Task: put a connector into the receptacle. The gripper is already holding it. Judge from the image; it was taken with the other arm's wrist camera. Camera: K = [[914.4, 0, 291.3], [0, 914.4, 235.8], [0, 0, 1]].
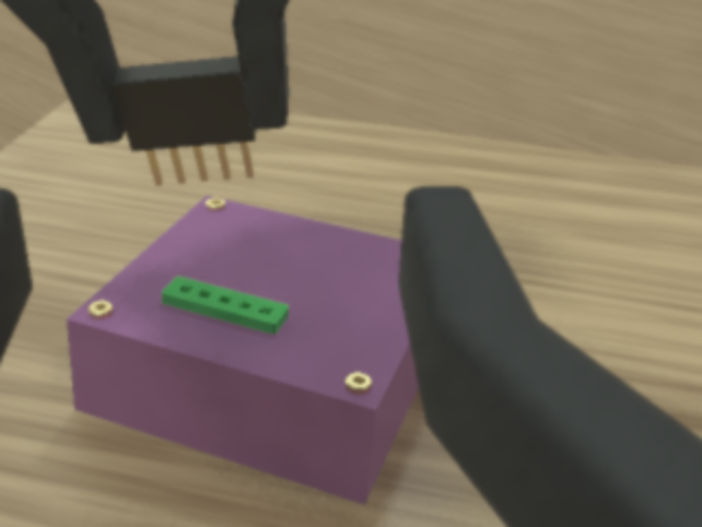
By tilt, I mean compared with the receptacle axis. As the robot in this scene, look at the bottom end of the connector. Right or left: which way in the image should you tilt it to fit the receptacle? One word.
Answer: left

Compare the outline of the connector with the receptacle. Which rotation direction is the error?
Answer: Counterclockwise

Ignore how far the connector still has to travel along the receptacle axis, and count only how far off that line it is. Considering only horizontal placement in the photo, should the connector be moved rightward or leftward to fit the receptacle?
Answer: It should be moved rightward.

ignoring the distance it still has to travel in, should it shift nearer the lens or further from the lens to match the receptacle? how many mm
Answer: nearer the lens, 6.0 mm

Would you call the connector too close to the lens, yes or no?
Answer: No

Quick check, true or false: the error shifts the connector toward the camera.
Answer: False

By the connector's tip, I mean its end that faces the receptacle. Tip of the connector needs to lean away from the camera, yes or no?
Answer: No

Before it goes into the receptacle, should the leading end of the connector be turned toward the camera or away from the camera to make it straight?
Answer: toward
